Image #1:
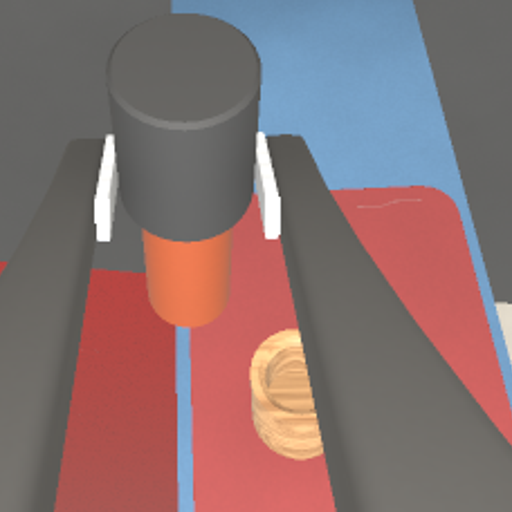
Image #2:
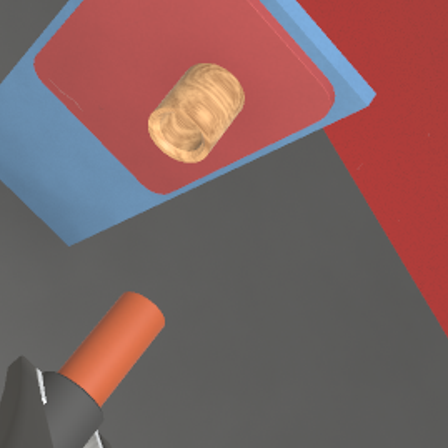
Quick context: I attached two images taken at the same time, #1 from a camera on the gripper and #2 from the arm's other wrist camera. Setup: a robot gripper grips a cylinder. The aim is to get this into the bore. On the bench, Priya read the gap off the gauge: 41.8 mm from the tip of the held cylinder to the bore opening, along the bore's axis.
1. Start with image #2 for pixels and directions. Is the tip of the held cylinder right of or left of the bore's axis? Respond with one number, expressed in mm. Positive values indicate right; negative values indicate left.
17

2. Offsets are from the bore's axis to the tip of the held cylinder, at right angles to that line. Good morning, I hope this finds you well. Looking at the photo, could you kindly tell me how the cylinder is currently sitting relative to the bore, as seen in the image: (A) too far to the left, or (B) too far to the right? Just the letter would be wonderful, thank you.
B

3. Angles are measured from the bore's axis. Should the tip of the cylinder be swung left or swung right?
It should be swung left.

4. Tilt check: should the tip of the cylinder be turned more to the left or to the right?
left

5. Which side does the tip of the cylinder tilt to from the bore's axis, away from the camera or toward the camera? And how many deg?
Away, 1°

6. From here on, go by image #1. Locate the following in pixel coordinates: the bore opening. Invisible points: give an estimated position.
(298, 374)

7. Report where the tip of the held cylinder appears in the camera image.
(188, 288)

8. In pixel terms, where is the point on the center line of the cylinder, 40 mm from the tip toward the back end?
(184, 93)

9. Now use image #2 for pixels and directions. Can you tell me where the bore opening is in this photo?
(178, 135)

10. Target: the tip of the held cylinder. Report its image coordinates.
(142, 310)

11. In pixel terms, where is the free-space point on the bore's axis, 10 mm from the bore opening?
(155, 164)

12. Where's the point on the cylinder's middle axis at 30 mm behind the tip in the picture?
(54, 419)

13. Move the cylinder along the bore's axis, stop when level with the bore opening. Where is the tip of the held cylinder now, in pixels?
(239, 175)

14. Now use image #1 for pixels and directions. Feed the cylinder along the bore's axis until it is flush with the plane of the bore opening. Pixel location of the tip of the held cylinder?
(206, 412)
